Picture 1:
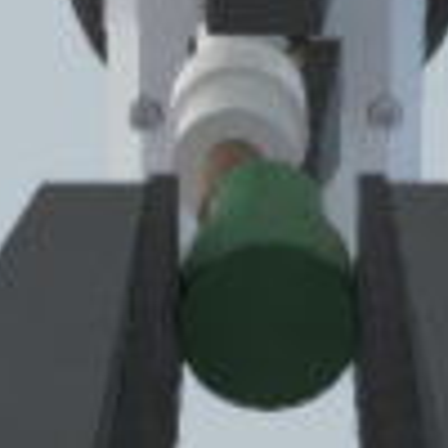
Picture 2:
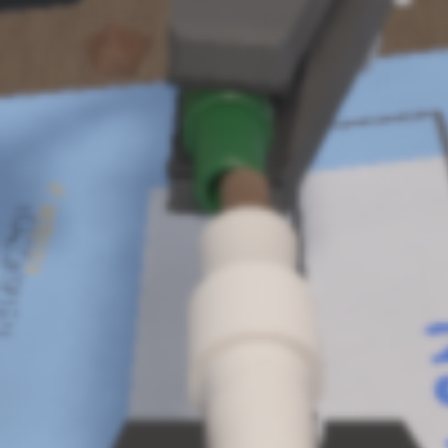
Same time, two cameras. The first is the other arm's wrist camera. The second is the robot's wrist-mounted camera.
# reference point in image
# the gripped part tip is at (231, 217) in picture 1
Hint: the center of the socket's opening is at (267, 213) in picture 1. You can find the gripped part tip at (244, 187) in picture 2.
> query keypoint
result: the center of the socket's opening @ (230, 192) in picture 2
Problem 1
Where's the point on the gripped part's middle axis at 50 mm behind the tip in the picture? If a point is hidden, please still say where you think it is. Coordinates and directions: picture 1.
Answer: (240, 74)
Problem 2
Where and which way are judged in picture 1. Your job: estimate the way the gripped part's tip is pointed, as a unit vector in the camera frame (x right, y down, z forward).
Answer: [0.00, 0.28, -0.96]
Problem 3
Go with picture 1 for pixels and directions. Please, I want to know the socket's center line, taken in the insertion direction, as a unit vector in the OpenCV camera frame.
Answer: [0.00, 0.28, -0.96]
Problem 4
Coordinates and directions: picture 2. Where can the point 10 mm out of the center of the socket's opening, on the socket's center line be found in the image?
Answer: (232, 236)
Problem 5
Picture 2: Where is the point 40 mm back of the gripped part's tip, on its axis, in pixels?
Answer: (257, 403)
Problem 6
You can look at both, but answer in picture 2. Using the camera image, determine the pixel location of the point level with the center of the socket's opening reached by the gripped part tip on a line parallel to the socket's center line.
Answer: (243, 172)
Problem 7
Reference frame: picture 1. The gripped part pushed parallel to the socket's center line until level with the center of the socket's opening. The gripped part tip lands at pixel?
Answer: (230, 231)
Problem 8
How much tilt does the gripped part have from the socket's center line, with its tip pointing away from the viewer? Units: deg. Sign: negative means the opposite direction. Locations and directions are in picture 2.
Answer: 0
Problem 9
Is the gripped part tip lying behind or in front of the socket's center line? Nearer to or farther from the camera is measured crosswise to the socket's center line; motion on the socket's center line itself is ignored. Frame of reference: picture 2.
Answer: In front
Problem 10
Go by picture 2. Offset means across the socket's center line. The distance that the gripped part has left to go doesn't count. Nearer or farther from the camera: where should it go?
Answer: farther
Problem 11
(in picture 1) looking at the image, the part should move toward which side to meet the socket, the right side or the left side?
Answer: the right side
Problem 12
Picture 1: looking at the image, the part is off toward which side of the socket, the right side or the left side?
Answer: the left side
